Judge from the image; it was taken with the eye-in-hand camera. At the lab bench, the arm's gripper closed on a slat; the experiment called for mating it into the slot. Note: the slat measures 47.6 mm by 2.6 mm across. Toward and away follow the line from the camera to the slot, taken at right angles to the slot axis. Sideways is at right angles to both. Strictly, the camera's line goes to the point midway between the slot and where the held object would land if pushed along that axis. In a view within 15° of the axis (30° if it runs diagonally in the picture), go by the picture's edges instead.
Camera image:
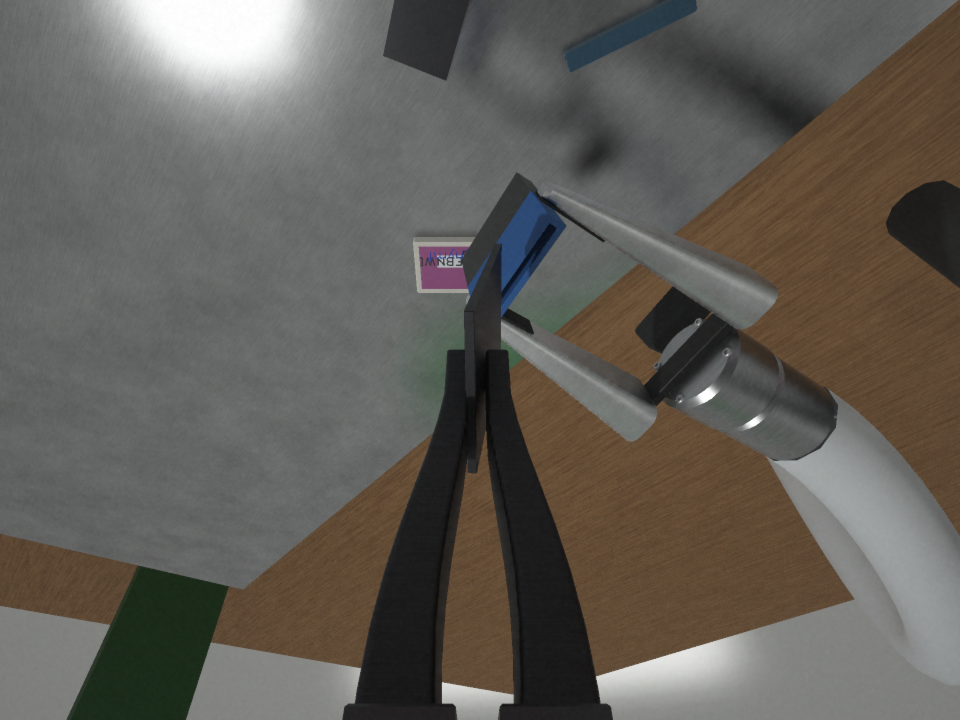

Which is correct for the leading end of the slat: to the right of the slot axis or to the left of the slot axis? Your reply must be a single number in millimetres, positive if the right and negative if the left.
-12.1
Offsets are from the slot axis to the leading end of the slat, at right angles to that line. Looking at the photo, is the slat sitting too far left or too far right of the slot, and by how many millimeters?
Too far left, 12.1 mm
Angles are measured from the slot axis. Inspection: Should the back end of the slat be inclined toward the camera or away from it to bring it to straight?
The back end should be inclined 14° away from the camera.
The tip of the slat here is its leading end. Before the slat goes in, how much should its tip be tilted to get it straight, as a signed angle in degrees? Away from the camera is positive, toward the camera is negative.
-14°
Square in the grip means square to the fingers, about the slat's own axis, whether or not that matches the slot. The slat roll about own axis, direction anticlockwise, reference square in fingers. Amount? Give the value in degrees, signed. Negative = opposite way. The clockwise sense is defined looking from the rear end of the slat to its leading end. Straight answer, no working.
1
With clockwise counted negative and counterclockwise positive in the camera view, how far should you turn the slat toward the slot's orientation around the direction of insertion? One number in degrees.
-33°
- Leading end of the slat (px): (498, 302)
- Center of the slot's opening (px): (518, 275)
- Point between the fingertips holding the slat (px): (477, 365)
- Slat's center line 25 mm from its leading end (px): (492, 323)
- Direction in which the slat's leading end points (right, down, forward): [0.12, -0.42, 0.90]
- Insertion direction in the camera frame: [-0.12, -0.57, 0.82]
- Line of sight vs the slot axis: 27°
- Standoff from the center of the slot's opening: 13.5 mm
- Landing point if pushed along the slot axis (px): (493, 287)
